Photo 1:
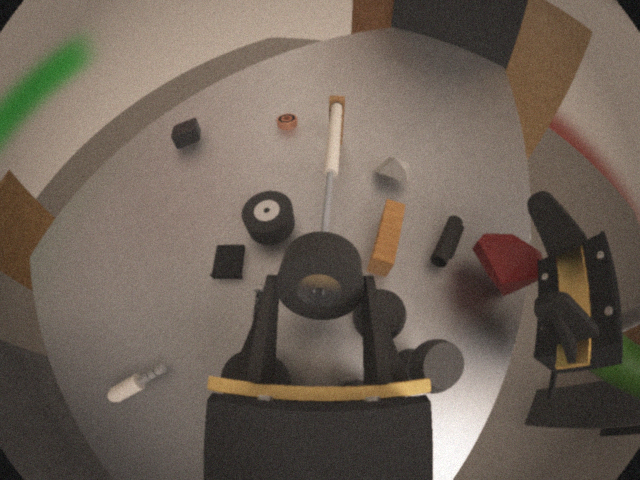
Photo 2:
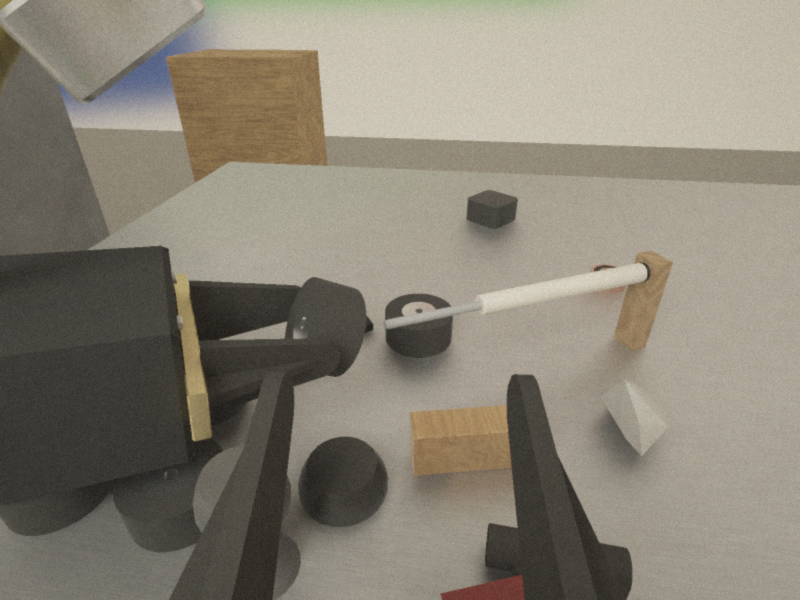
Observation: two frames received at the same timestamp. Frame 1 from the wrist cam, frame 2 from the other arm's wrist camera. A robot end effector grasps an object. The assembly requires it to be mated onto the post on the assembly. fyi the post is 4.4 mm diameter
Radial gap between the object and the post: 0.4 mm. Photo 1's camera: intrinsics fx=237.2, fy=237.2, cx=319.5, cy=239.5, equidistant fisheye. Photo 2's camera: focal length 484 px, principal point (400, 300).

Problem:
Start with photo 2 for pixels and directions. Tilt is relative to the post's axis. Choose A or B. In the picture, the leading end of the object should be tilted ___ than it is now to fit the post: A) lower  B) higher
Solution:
B

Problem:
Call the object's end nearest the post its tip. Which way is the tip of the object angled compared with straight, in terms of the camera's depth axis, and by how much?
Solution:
Away from the camera, 18°

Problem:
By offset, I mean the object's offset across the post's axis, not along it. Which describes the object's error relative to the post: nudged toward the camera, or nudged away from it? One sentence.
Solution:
It's nudged toward the camera.
